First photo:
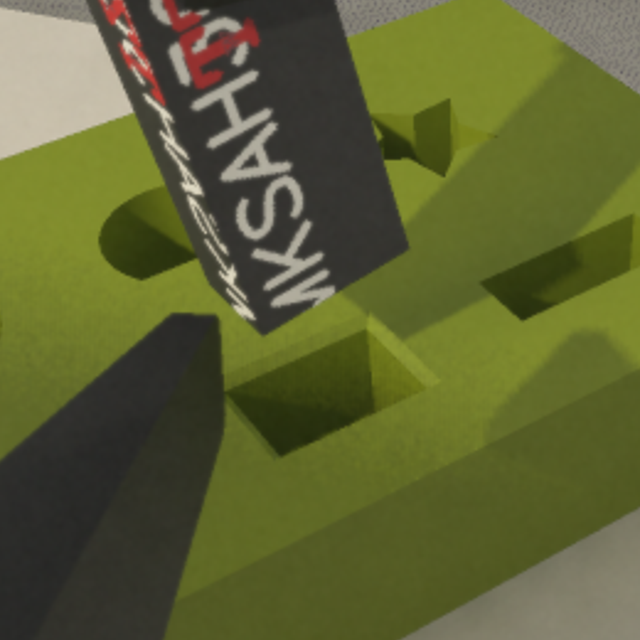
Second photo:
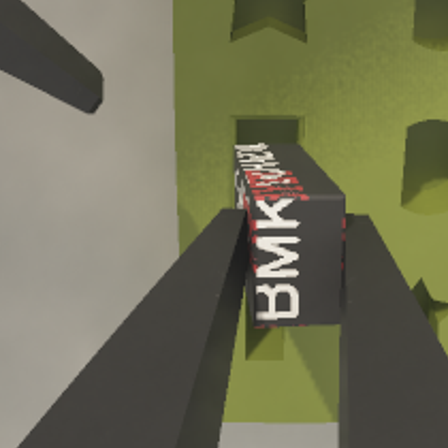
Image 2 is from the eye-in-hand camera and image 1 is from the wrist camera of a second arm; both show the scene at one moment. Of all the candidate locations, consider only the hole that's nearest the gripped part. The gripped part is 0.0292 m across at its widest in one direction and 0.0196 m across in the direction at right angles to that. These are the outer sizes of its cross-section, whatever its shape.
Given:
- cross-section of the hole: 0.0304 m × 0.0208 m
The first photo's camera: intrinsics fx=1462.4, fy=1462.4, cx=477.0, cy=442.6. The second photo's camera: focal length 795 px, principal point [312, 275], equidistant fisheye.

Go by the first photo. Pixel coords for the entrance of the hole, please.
[324, 381]
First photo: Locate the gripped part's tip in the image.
[309, 269]
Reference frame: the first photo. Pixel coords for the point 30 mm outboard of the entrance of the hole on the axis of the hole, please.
[308, 248]
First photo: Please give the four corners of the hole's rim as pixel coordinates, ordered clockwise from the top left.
[223, 383], [366, 319], [426, 380], [279, 449]
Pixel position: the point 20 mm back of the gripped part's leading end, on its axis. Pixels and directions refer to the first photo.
[274, 172]
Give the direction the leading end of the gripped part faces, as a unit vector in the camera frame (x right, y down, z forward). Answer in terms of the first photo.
[0.20, 0.69, 0.70]
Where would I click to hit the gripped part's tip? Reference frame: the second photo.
[266, 191]
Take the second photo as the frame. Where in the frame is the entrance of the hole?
[266, 164]
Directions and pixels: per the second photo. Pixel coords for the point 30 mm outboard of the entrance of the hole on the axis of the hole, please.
[266, 197]
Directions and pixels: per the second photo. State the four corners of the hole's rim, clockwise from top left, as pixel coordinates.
[235, 120], [298, 121], [296, 207], [235, 206]
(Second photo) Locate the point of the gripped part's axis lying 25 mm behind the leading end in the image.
[274, 210]
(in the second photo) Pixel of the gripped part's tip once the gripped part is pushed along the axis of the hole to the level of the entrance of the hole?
[266, 164]
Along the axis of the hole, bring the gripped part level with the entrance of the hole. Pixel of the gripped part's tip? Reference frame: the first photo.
[323, 382]
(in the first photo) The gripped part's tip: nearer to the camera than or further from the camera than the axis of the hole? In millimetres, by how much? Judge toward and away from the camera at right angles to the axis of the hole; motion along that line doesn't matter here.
0 mm
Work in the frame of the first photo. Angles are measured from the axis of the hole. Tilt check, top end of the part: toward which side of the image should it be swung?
Right
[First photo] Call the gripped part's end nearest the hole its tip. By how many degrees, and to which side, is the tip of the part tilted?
11° to the right
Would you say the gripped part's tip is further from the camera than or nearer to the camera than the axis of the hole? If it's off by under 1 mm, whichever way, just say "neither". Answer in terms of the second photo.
neither
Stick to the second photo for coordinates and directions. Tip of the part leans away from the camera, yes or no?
Yes
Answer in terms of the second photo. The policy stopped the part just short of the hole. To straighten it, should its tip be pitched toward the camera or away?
Its tip should be pitched toward the camera.
